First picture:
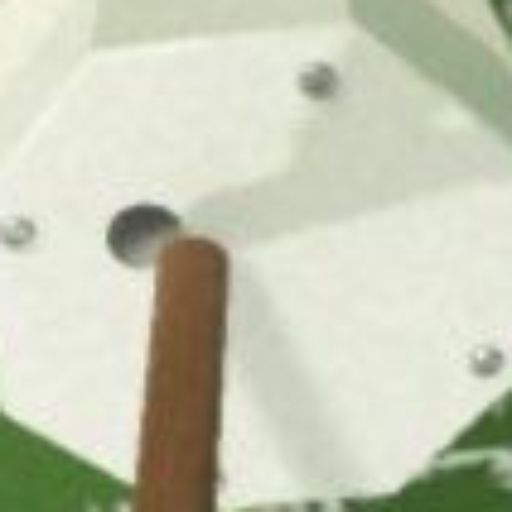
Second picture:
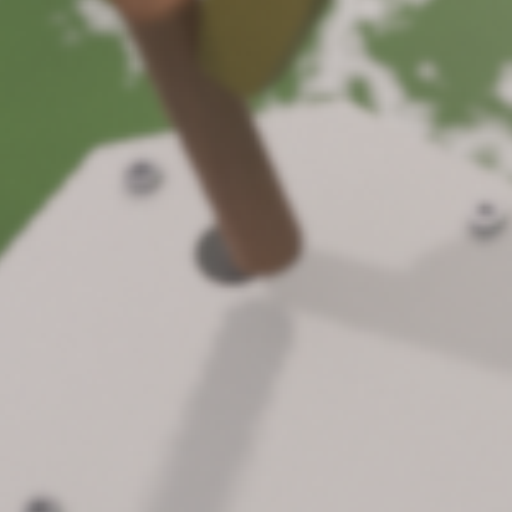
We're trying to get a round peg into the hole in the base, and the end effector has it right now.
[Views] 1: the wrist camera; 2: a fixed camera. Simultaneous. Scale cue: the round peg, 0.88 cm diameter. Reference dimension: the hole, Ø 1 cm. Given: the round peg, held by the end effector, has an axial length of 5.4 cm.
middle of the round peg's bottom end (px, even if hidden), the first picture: (193, 259)
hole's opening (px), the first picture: (146, 237)
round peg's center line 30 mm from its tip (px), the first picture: (179, 443)
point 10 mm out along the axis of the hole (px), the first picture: (143, 282)
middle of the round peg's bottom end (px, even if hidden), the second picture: (269, 248)
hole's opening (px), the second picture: (235, 251)
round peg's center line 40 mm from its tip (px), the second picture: (185, 59)
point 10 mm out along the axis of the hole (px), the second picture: (226, 201)
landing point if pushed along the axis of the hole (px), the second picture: (274, 275)
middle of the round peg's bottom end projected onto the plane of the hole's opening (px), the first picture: (194, 235)

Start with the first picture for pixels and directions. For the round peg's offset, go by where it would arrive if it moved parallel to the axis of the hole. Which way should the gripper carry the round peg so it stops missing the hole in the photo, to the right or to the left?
It should carry it to the left.

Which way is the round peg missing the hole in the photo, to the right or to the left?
It's missing it to the right.

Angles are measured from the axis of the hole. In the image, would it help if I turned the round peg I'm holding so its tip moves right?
No

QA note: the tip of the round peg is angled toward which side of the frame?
Right

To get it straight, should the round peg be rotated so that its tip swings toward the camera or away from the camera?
Away from the camera

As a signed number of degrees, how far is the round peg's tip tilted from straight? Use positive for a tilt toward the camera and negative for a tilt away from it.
+8°

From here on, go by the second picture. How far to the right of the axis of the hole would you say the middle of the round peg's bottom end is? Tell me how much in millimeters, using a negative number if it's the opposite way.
4.0

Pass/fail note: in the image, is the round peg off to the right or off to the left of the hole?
Off to the right
